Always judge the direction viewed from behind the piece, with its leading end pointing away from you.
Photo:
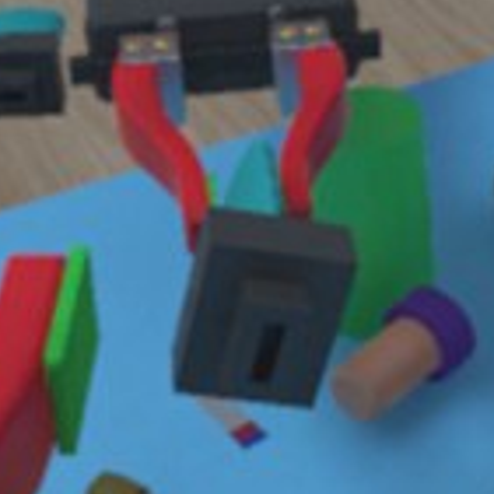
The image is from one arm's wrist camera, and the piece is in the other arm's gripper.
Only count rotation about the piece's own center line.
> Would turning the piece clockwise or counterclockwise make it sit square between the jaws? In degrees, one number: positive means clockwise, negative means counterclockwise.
17
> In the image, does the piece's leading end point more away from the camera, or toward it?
toward
